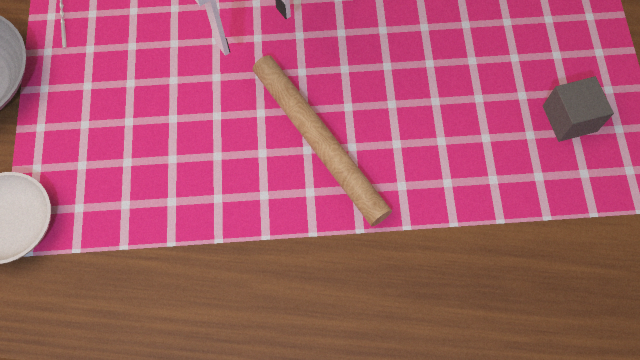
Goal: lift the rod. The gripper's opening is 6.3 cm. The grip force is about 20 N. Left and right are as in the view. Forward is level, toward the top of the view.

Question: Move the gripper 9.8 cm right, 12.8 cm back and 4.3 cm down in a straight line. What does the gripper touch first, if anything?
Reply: Nothing
